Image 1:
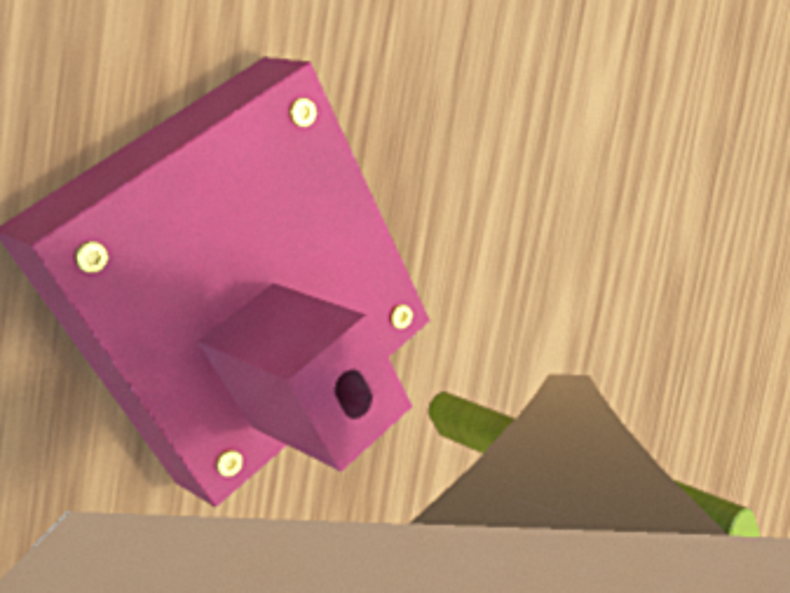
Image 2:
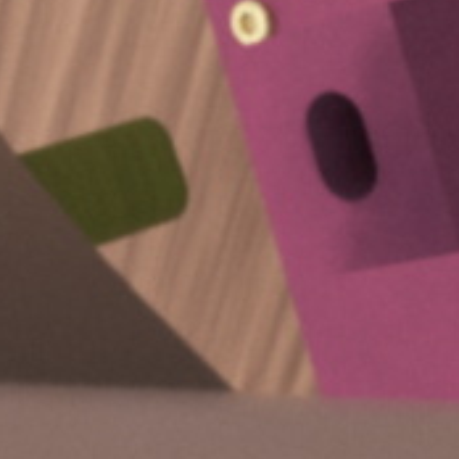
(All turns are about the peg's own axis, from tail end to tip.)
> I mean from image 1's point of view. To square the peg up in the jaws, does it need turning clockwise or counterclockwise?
clockwise
